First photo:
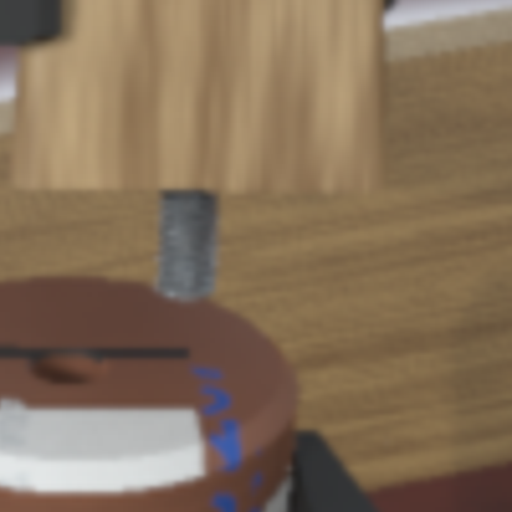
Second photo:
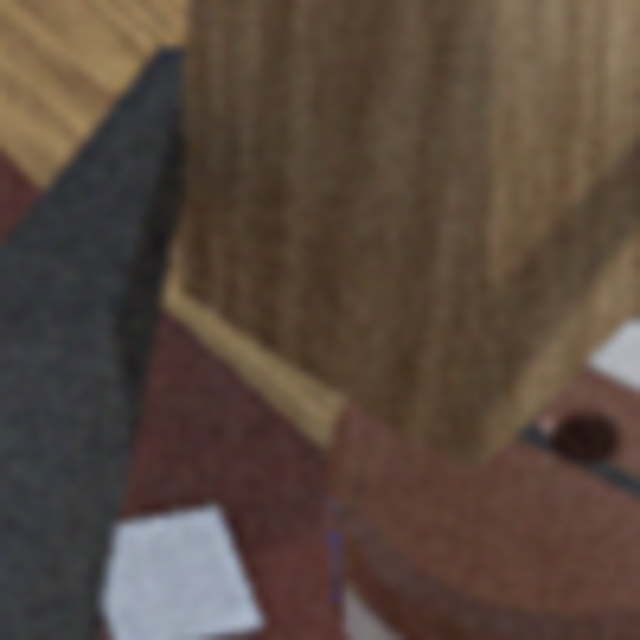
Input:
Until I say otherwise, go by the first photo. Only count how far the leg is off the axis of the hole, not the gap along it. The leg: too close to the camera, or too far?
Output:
Too far

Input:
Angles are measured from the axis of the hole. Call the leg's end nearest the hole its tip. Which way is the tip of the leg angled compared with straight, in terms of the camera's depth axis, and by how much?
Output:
Toward the camera, 3°

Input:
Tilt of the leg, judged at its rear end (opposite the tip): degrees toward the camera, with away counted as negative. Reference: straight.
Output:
-3°

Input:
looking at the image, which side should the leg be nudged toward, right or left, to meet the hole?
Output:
left

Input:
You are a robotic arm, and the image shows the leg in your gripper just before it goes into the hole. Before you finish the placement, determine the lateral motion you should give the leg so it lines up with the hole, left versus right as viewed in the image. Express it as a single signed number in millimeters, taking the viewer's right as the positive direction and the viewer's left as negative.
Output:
-11 mm

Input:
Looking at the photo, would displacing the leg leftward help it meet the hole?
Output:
Yes
